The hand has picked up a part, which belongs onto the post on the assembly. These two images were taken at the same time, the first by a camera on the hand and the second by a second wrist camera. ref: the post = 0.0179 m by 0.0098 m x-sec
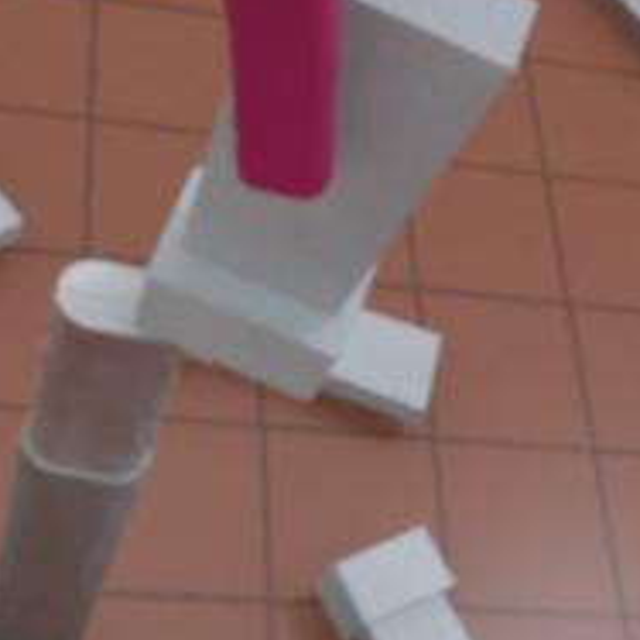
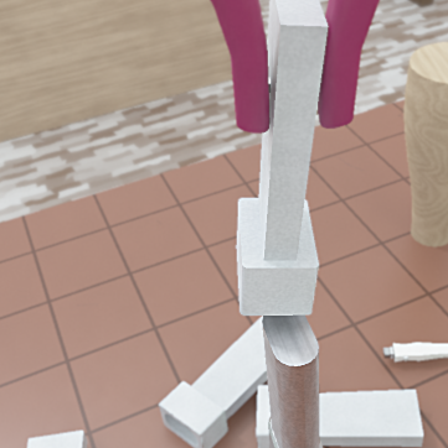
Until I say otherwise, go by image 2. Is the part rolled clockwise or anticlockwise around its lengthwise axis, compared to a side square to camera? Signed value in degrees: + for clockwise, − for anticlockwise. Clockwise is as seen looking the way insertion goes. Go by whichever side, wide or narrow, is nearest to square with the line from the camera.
-8
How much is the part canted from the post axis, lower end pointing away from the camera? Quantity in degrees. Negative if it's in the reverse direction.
-2
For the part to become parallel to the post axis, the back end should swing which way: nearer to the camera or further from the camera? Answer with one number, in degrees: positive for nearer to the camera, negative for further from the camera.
2
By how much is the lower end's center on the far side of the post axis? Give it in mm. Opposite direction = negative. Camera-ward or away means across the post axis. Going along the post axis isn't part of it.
13.4
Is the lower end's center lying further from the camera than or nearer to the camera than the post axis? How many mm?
Further, 13.4 mm
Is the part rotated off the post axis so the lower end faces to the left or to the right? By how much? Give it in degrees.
Left, 7 degrees
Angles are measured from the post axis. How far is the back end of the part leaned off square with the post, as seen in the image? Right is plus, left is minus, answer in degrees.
7°
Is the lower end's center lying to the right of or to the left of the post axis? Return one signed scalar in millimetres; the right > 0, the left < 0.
-3.1
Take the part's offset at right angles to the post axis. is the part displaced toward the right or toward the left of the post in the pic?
toward the left
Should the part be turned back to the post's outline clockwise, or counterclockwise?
counterclockwise
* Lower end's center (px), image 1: (242, 311)
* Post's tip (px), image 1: (128, 301)
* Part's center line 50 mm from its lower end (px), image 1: (354, 82)
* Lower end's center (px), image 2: (272, 278)
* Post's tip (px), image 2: (289, 333)
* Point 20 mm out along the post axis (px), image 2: (286, 268)
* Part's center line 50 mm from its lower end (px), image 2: (290, 79)
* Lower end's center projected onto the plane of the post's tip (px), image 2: (273, 290)
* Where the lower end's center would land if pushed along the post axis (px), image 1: (235, 327)
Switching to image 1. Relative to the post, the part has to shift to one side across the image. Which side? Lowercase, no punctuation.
left
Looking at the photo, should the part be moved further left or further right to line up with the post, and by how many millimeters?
Further left, 13.6 mm
